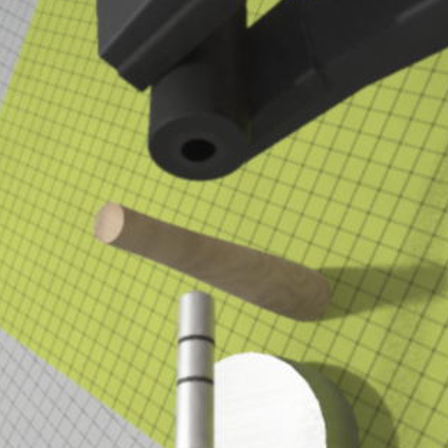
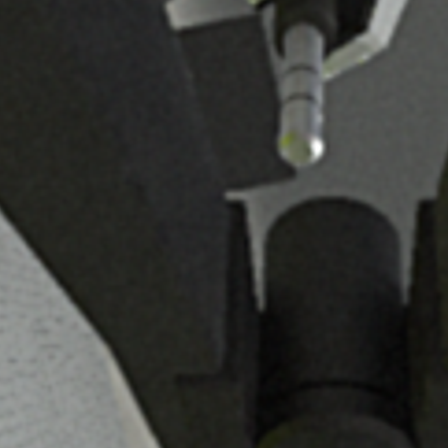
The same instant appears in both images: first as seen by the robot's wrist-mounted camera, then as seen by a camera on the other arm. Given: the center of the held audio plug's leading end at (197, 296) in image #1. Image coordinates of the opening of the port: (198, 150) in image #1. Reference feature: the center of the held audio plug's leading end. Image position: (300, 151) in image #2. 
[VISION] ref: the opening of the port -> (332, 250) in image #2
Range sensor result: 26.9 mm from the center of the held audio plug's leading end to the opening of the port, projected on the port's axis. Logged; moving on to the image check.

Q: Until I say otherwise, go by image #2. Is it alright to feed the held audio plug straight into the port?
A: No. Move the held audio plug 4.7 mm right and 4.4 mm to the near side. Then guide it straight in.
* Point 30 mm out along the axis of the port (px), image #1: (196, 294)
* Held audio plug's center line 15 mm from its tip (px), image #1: (196, 374)
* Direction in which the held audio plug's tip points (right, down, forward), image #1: [0.00, -0.91, 0.41]
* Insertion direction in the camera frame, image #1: [0.00, -0.92, 0.39]
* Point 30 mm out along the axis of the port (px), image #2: (330, 115)
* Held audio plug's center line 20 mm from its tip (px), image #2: (302, 74)
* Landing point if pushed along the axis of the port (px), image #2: (298, 274)
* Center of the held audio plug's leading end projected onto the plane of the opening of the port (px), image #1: (199, 172)
